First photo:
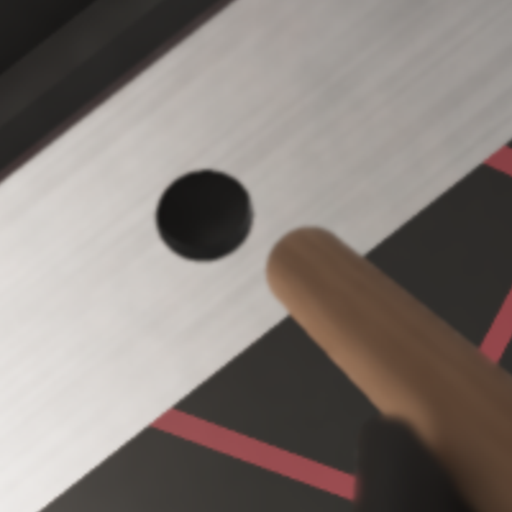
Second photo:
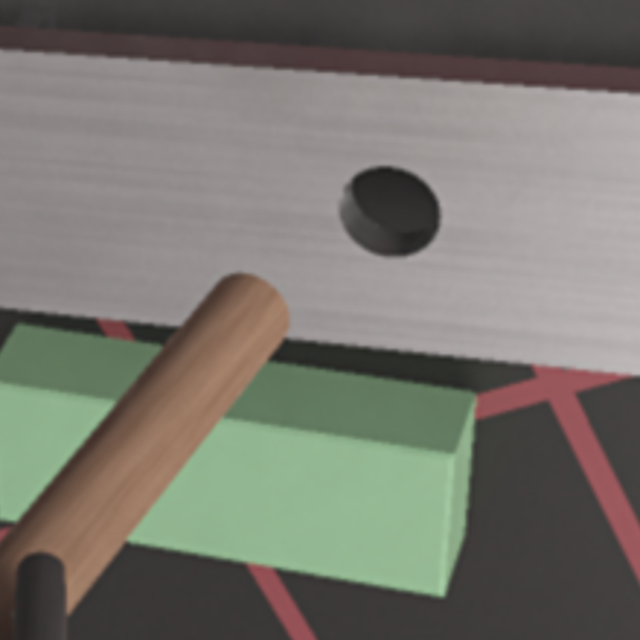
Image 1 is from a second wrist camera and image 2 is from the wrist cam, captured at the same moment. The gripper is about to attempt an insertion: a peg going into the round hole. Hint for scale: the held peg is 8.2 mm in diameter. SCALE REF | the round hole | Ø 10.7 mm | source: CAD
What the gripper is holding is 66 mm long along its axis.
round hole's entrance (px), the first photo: (205, 216)
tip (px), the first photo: (307, 268)
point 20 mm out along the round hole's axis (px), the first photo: (220, 283)
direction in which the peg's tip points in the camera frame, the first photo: [-0.35, -0.15, 0.93]
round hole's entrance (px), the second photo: (389, 212)
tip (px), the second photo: (250, 310)
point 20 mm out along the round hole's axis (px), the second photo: (342, 320)
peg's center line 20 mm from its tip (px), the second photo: (154, 429)
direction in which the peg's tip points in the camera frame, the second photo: [0.47, -0.63, 0.62]
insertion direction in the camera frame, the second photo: [0.31, -0.66, 0.68]
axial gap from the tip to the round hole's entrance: 24.1 mm
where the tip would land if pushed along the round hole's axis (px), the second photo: (313, 181)
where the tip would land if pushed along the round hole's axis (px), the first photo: (278, 190)
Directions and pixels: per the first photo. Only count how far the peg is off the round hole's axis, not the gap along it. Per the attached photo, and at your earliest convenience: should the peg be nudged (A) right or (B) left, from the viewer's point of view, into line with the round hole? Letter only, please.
B
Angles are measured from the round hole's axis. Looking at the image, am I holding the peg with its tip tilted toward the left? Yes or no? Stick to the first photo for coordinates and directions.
Yes
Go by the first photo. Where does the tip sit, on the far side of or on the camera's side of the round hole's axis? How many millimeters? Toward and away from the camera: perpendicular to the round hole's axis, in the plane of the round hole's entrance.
0.4 mm to the camera's side
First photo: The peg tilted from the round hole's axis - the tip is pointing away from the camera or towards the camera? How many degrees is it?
4° away
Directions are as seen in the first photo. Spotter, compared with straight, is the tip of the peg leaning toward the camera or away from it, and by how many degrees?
Away from the camera, 4°
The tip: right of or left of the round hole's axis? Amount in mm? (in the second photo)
8.4 mm left
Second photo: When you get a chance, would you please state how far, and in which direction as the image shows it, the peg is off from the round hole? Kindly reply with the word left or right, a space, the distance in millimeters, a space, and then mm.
left 8.4 mm
